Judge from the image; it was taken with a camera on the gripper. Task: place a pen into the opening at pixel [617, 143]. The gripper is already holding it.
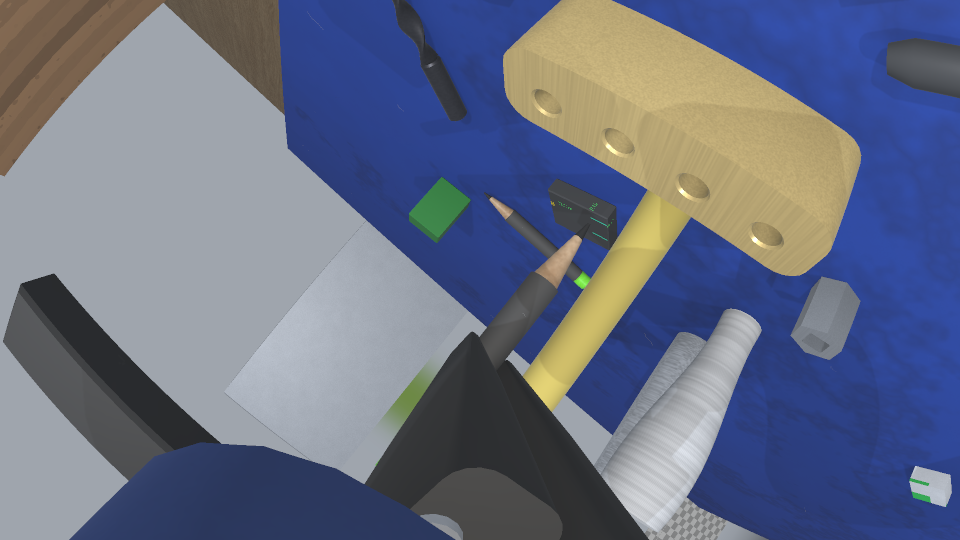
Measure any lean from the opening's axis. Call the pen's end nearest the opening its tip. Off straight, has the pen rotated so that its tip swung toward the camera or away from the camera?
Toward the camera
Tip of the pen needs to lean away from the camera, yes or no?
Yes
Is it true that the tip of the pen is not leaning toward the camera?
No
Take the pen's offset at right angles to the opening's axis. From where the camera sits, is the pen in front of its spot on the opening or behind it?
behind
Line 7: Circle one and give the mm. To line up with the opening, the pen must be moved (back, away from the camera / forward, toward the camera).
Forward, toward the camera, 7.9 mm
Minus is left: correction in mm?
-7.4 mm
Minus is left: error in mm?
7.4 mm
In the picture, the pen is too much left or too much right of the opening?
Too much right
